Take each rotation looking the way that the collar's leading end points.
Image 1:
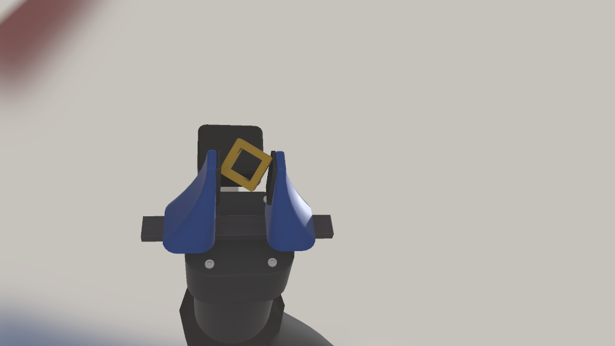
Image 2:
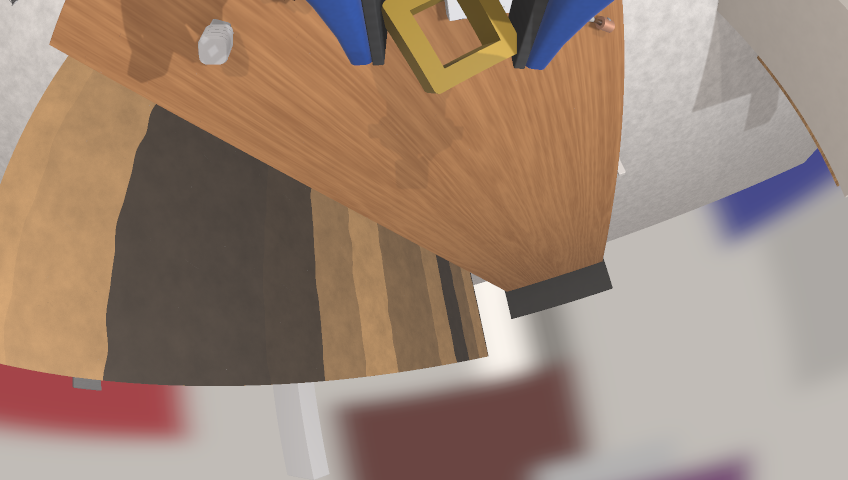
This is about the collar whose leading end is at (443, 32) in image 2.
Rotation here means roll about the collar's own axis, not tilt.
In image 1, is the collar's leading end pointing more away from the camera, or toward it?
toward

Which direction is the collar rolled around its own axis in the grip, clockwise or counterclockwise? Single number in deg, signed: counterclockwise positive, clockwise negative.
30
